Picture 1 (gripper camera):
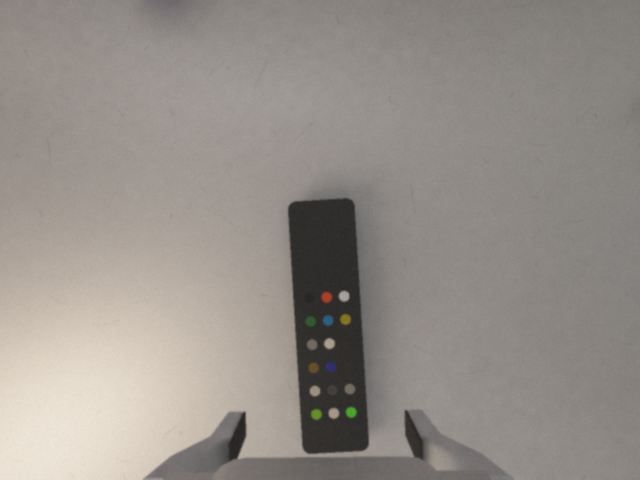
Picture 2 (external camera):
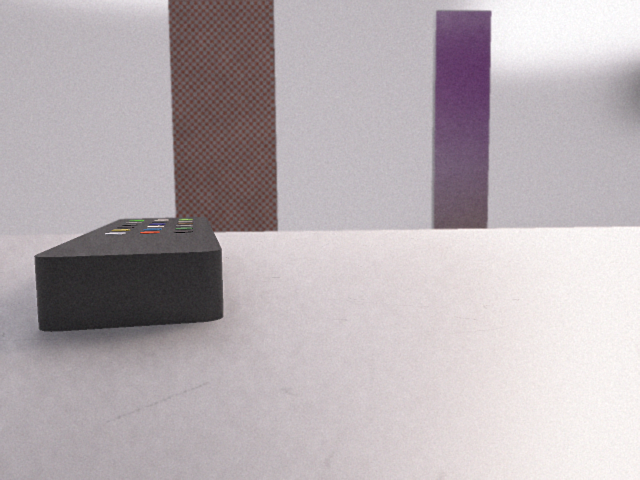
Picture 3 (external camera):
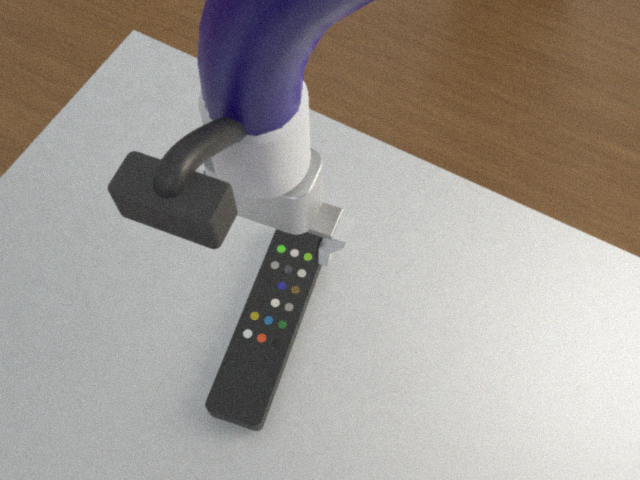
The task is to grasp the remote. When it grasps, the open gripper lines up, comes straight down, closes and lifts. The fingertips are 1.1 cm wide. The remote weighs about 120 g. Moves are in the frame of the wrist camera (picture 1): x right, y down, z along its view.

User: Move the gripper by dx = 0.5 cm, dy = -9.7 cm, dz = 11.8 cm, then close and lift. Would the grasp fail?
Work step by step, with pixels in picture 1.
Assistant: Open fingertips: [283, 213] and [375, 212]
Their height above the table: 0.3 cm
Way in: clear.
The fingers overlap it by 1.5 cm from their tips.
Width at the pads: 4.5 cm
Once gripped, the pads press on it head-on.
Weight: about 120 g
Center of mass: [328, 323], 7.9 cm horizontally from the middle of where it's gripped
The pads can hold that.
Answer: No
